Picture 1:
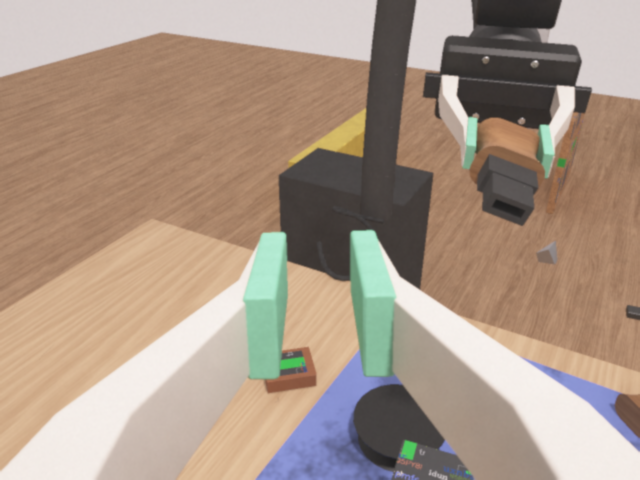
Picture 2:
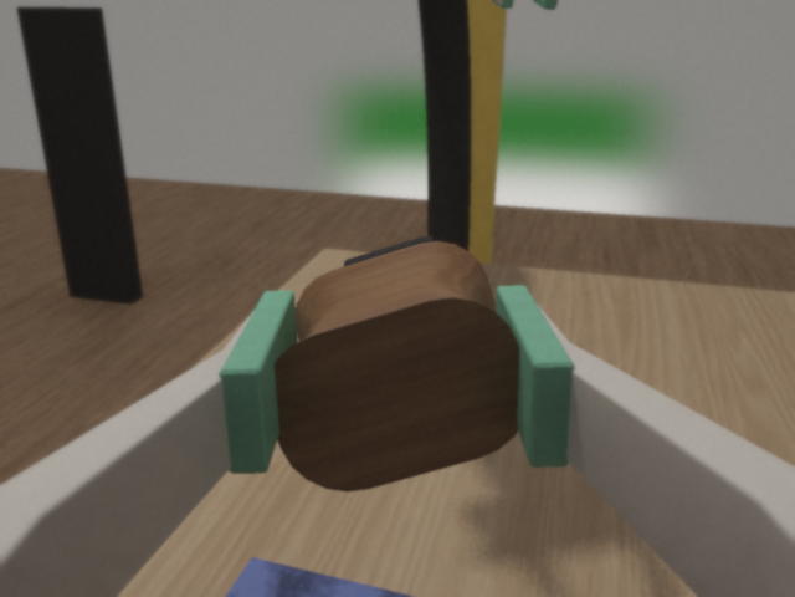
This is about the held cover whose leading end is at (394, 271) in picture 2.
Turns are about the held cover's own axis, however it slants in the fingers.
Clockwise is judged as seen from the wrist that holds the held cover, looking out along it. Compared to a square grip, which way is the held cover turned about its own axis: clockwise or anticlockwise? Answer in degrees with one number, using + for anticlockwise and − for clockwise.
16
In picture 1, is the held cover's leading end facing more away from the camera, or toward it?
toward
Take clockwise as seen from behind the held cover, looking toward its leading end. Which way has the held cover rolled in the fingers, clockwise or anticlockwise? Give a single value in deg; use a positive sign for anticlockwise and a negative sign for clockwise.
16
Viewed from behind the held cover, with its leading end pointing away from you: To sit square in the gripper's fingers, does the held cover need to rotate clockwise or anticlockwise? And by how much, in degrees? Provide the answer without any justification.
clockwise, 16 degrees
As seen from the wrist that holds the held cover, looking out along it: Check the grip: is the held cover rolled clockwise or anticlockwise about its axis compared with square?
anticlockwise
